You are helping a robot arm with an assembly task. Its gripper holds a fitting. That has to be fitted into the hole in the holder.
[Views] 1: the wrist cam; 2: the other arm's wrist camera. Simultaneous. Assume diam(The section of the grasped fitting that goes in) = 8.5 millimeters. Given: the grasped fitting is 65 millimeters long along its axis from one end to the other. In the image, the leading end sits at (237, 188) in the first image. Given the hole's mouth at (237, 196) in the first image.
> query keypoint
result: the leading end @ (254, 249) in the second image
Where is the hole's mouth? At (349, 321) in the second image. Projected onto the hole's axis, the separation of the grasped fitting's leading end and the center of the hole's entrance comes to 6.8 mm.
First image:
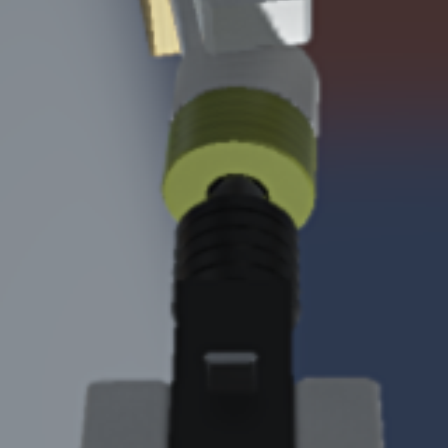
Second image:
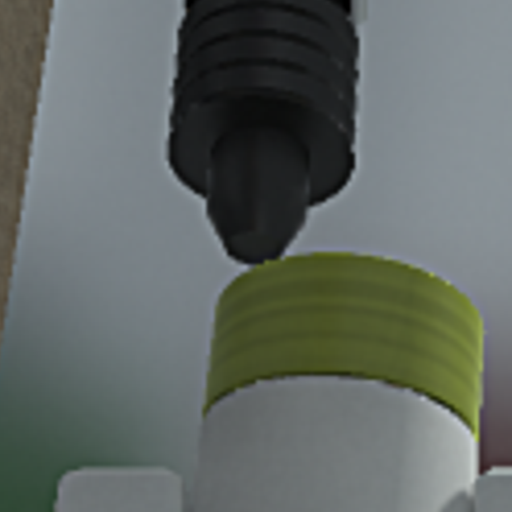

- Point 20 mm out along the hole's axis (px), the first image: (228, 304)
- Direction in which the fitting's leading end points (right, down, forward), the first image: [0.00, -0.79, 0.61]
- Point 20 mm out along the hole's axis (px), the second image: (368, 119)
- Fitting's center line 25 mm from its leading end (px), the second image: (270, 19)
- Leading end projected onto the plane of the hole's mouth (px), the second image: (246, 320)
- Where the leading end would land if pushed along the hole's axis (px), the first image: (240, 152)
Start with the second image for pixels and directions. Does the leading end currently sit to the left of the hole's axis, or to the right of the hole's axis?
Left
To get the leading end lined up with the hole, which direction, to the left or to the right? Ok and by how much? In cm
Right, 0.8 cm
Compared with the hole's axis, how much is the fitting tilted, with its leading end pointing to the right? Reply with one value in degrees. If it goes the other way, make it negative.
+2.2
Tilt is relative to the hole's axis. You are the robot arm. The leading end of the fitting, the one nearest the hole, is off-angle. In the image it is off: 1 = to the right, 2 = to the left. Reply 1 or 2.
1
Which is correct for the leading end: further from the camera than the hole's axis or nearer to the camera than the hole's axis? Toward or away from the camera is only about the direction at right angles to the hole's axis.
Further
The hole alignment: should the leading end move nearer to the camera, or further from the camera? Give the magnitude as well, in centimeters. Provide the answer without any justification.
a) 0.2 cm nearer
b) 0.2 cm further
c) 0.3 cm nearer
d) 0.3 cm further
a
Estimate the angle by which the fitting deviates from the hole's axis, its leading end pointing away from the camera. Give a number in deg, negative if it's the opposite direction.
-3.4
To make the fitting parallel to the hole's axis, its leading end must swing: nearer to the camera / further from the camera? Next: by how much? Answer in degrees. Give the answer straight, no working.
Further, 3.4°
